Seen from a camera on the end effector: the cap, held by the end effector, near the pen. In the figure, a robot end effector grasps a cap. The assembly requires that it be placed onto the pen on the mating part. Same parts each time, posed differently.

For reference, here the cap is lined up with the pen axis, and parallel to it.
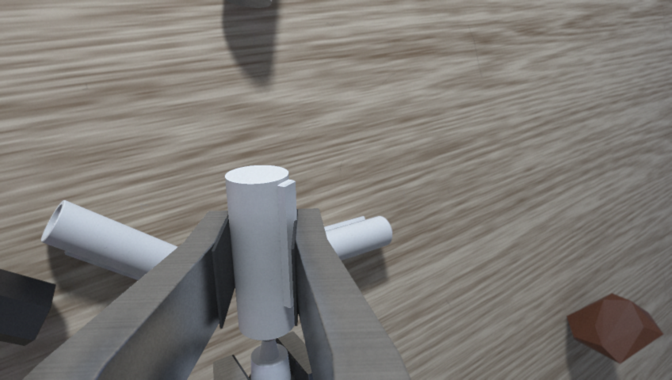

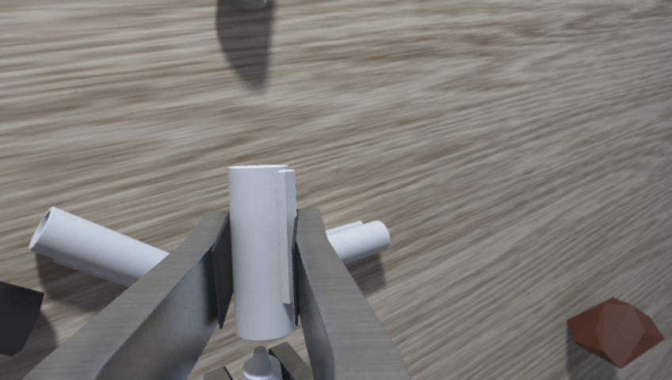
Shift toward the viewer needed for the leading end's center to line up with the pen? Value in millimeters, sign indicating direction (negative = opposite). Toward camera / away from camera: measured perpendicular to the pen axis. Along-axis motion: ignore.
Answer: -1

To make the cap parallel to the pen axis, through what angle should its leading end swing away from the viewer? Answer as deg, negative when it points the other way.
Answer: 14

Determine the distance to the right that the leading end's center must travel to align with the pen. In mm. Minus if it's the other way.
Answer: -2

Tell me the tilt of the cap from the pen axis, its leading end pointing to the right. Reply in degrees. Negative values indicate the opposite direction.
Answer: -2

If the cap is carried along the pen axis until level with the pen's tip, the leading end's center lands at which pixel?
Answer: (266, 351)

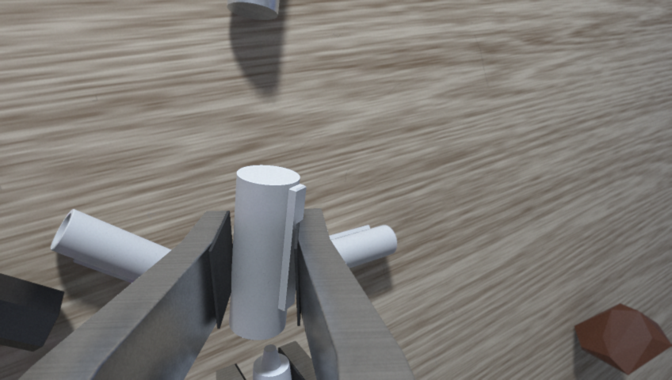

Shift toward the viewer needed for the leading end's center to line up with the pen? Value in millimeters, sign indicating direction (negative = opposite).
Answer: 0

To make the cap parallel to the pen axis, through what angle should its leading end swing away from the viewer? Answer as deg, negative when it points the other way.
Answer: -2

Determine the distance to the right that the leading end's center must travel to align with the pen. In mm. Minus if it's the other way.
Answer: 4

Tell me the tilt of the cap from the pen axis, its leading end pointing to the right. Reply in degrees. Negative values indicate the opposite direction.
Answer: -7

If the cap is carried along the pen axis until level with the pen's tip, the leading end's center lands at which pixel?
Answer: (259, 349)

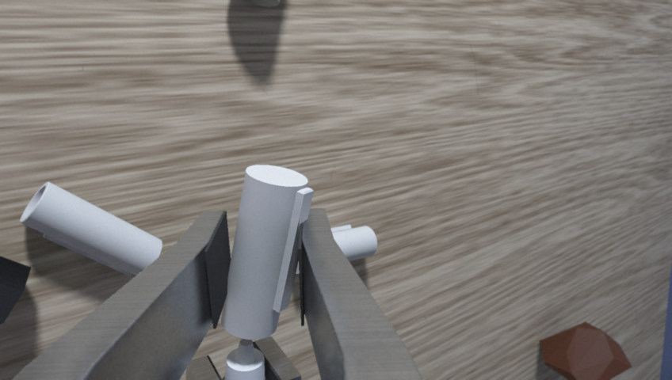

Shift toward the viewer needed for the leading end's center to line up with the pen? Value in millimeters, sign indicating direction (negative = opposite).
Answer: 2

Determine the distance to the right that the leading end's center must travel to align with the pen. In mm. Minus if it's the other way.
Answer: -1

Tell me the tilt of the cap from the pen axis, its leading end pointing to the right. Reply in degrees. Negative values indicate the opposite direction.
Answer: -7

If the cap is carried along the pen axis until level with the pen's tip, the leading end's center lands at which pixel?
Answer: (248, 337)

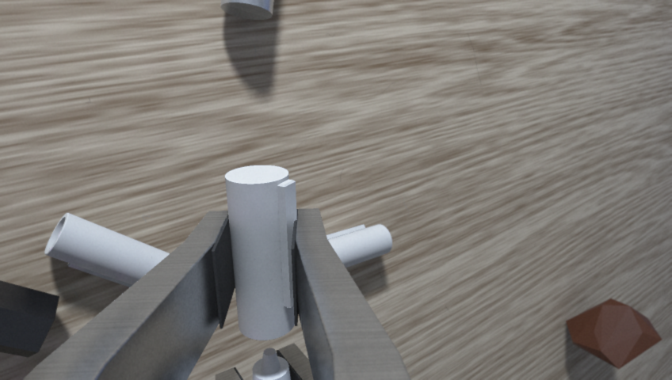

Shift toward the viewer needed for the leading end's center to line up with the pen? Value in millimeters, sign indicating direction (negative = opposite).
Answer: 0

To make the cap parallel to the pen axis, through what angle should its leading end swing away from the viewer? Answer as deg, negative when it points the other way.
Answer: 0

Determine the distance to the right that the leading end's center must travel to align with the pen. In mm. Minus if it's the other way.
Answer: 0

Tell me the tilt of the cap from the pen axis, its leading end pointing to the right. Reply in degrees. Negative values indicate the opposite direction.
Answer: 0

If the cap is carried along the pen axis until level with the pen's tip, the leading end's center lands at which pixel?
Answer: (269, 352)

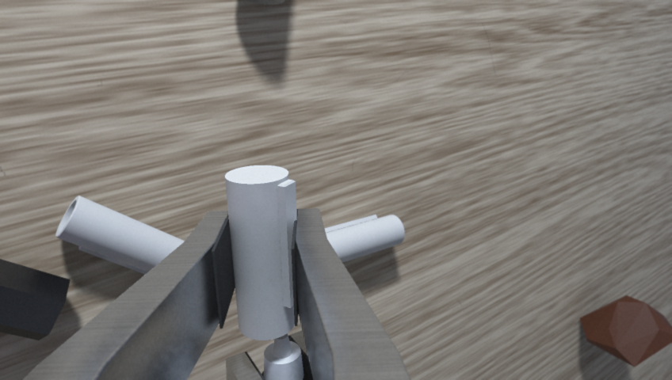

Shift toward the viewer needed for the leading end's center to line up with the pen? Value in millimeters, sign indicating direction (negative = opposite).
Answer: 1

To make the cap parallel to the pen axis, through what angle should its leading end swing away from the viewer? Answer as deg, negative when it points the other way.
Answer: 0

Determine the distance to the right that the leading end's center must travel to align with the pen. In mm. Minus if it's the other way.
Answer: 4

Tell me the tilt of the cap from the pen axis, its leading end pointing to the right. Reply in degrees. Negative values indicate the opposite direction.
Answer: 0

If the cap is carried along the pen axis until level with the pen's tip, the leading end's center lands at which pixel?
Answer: (268, 334)

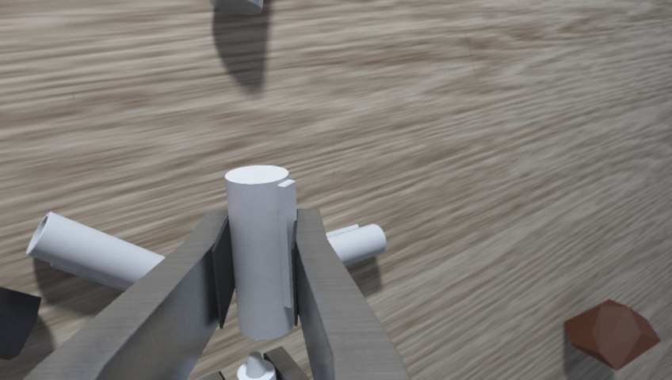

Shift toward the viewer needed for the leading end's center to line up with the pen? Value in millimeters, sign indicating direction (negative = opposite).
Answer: 4

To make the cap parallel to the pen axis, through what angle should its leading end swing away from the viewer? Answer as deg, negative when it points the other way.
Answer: 0

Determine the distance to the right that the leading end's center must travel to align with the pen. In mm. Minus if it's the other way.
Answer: -5

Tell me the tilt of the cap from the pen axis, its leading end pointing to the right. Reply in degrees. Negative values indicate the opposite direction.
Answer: 0

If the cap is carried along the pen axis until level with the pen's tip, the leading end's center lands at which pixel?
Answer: (268, 346)

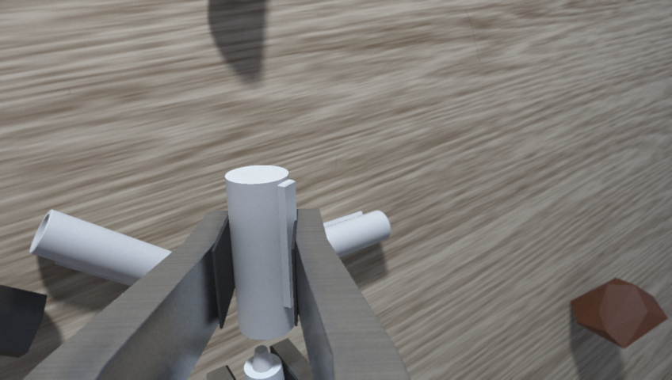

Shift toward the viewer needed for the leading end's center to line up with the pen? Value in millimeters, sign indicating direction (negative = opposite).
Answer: 4

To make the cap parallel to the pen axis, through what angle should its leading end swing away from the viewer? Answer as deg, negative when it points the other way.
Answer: 2

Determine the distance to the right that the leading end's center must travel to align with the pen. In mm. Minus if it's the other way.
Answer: -3

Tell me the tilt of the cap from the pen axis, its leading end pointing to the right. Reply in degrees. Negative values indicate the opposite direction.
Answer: -2

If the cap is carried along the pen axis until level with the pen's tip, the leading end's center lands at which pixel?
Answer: (269, 341)
